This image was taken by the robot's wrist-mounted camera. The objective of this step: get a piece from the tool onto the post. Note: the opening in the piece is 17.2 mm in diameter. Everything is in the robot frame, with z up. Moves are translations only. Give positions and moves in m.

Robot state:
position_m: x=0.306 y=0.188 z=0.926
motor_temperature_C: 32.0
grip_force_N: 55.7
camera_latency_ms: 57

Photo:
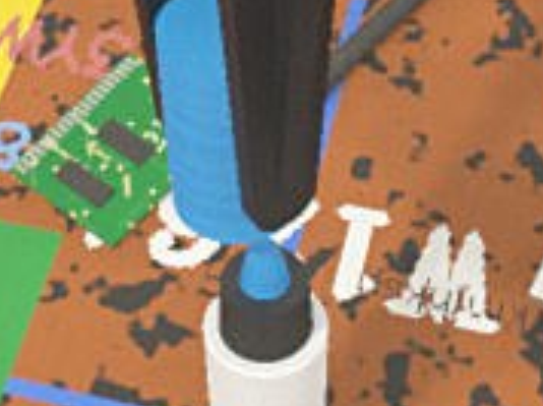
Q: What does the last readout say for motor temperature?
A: 32.0 C
